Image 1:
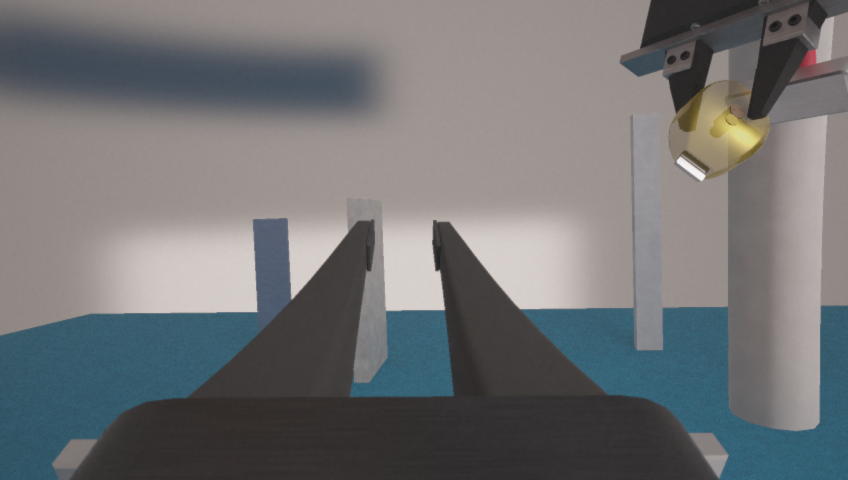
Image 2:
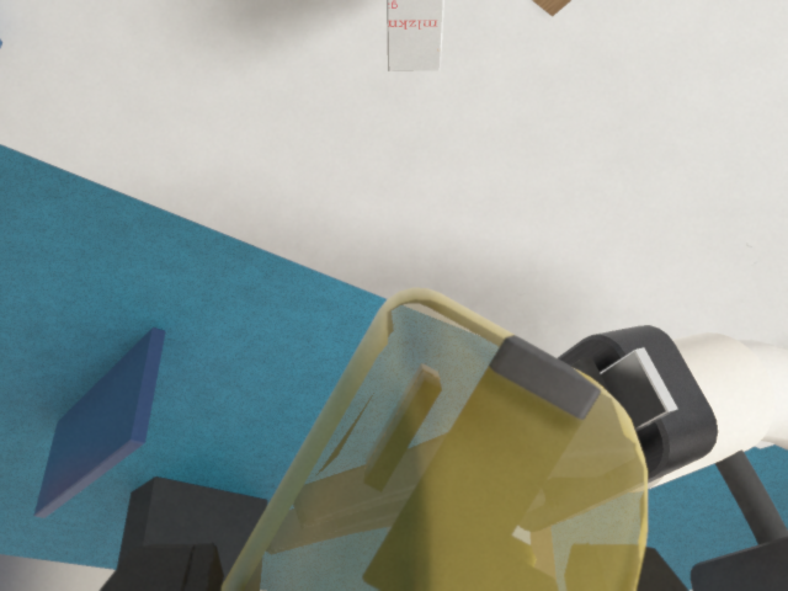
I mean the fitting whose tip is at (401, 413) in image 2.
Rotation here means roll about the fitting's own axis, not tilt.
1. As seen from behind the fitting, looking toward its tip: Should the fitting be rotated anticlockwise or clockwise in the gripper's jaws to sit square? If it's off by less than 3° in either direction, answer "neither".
anticlockwise
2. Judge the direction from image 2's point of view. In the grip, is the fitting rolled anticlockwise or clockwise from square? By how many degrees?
clockwise, 29°
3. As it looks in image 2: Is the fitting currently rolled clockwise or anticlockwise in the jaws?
clockwise
